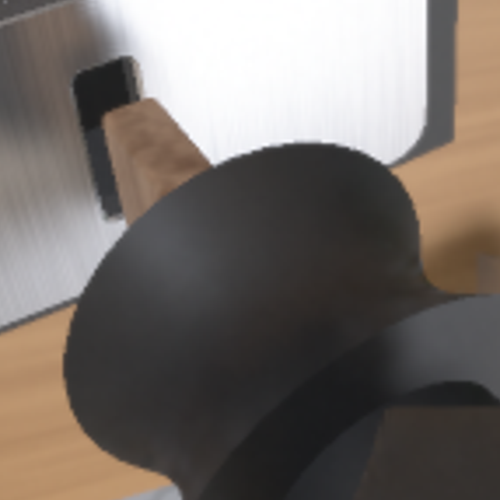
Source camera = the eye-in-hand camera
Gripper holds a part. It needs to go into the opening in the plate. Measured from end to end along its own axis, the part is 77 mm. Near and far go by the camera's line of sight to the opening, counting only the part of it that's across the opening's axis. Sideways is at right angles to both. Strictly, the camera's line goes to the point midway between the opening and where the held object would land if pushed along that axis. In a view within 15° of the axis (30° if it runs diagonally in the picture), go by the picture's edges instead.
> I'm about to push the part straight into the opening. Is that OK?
Yes. It's lined up and straight, so guide it straight in.
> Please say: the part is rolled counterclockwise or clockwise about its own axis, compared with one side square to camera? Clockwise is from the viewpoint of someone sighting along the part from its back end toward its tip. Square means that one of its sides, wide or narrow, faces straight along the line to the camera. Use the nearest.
clockwise
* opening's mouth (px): [118, 143]
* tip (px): [142, 175]
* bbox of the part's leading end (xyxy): [100, 95, 179, 248]
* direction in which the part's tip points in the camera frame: [-0.53, -0.42, 0.74]
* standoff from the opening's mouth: 7 mm
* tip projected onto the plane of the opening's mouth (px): [118, 143]
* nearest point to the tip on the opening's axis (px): [142, 175]
